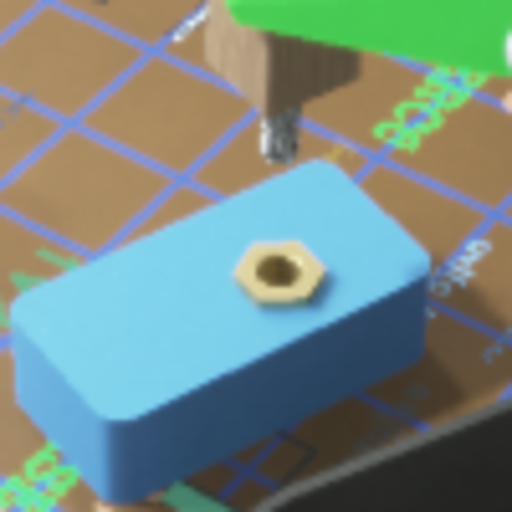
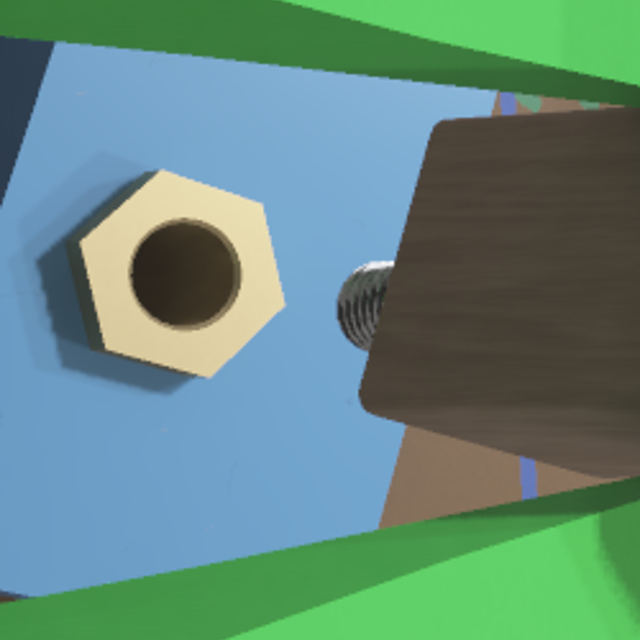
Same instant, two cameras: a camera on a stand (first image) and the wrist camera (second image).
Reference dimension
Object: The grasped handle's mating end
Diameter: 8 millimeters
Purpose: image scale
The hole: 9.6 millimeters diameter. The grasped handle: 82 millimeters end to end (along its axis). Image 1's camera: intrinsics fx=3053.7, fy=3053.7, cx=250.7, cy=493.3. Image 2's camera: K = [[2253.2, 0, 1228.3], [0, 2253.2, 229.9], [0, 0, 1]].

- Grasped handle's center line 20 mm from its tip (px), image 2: [507, 303]
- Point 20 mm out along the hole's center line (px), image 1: [280, 200]
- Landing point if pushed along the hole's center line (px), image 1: [279, 254]
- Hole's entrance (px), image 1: [279, 270]
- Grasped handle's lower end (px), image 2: [377, 308]

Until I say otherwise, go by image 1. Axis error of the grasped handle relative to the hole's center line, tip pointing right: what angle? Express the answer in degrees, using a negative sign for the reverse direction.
0.0
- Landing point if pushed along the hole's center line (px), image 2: [219, 314]
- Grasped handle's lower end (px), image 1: [281, 152]
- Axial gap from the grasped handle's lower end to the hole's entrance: 28.8 mm

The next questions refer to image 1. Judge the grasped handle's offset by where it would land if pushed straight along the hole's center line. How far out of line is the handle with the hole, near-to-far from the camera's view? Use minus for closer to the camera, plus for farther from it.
+4.8 mm
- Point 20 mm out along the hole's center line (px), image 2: [292, 267]
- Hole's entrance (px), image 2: [186, 274]
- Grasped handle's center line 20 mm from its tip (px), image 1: [282, 77]

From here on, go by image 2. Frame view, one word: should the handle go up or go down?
up

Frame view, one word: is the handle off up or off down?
down
